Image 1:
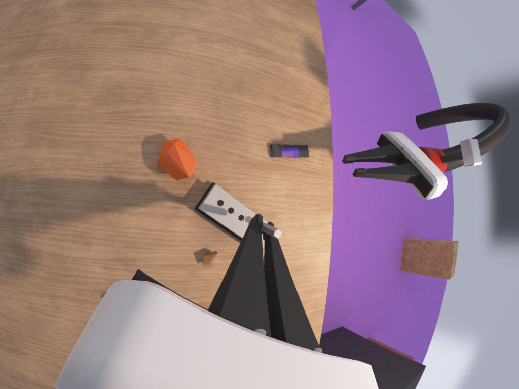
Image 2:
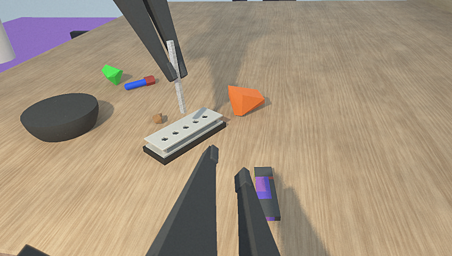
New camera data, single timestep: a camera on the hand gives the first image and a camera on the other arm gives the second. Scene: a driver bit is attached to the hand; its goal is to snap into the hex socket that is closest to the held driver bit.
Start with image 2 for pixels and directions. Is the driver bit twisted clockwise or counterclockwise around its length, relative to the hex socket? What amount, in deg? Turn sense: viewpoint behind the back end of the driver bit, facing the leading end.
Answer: Hard to tell from this view: probably between 28 degrees clockwise and 9 degrees counterclockwise. A closer look or another angle would help.
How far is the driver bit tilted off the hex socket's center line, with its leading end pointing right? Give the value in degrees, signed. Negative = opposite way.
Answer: 3
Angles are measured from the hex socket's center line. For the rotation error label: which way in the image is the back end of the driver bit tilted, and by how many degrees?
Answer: Left, 3°
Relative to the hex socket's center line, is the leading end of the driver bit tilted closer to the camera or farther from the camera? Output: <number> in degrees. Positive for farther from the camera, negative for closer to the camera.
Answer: -6
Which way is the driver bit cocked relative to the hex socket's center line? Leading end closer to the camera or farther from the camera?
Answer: Closer
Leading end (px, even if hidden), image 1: (247, 219)
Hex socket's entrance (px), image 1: (241, 218)
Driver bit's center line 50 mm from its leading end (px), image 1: (264, 227)
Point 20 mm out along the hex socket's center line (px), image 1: (247, 218)
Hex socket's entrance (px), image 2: (185, 126)
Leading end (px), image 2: (183, 112)
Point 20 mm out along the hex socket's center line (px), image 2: (184, 111)
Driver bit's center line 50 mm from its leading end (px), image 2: (175, 68)
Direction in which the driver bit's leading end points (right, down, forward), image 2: [0.11, 0.88, 0.45]
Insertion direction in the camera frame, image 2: [0.03, 0.84, 0.54]
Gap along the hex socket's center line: 19.4 mm
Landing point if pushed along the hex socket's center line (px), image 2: (185, 127)
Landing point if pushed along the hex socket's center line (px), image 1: (241, 218)
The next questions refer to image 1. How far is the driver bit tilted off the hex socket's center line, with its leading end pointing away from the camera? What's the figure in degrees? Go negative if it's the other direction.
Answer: 4
